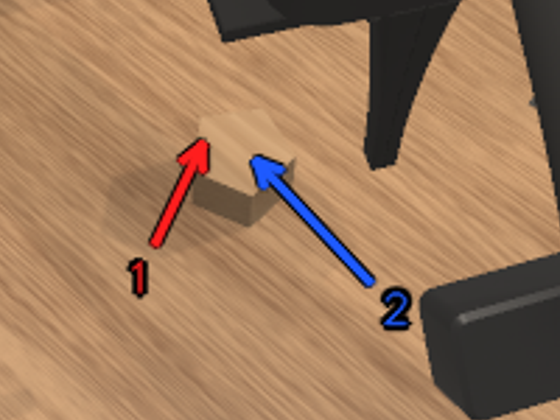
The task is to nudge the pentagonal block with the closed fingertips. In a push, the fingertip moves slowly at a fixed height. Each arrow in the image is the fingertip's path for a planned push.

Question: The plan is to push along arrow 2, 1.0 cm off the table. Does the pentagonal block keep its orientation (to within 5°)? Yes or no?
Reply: No
